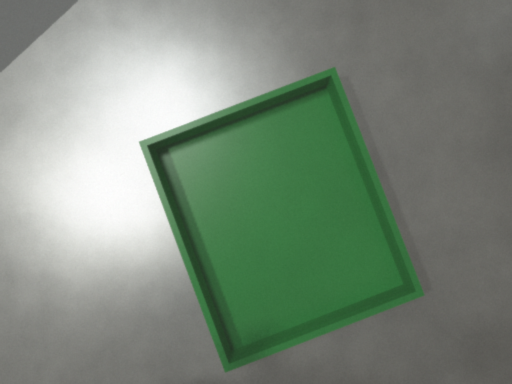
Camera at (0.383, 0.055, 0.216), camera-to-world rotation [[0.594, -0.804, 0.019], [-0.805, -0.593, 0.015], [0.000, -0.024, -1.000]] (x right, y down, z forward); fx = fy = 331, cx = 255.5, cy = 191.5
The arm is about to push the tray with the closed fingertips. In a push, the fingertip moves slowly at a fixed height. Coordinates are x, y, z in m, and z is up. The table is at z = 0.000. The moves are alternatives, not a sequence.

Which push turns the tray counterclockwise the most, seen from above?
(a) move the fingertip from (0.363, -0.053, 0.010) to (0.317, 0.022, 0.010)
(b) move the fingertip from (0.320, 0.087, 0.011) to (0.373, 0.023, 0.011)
(b)

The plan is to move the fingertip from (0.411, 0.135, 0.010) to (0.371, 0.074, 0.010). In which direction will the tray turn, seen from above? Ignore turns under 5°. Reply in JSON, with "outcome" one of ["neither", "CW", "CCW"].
{"outcome": "CCW"}
